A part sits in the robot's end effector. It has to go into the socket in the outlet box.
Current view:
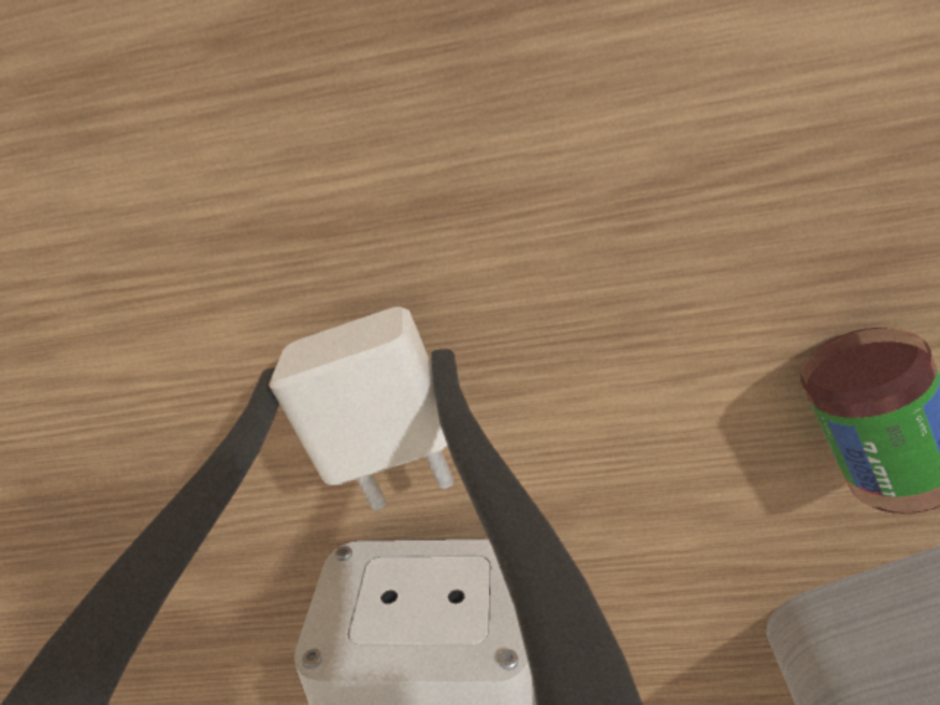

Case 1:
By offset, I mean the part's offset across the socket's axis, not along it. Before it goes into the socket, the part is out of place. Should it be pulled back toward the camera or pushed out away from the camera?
Pulled back
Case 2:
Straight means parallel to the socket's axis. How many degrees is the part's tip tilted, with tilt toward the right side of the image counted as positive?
13°
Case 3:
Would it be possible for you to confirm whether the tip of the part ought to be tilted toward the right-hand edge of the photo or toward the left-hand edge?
It ought to be tilted toward the left-hand edge.
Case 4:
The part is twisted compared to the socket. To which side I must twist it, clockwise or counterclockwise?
Clockwise
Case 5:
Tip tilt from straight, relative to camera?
3° toward the camera.
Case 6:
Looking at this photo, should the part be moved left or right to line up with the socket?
It should be moved left.
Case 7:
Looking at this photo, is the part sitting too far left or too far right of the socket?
It's sitting too far right.
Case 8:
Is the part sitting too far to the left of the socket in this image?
No
